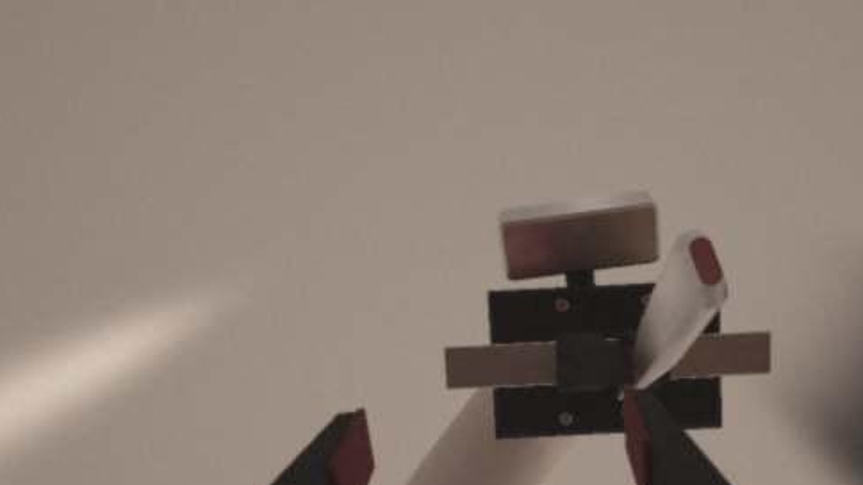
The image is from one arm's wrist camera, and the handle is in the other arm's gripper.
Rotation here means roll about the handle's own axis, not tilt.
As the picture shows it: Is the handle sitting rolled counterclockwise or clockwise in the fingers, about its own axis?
Counterclockwise
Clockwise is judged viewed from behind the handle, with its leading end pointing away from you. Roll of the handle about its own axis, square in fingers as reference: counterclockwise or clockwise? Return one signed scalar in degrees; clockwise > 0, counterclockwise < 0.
16
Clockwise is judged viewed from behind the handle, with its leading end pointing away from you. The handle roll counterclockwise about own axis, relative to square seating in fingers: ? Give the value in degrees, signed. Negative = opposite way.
-16
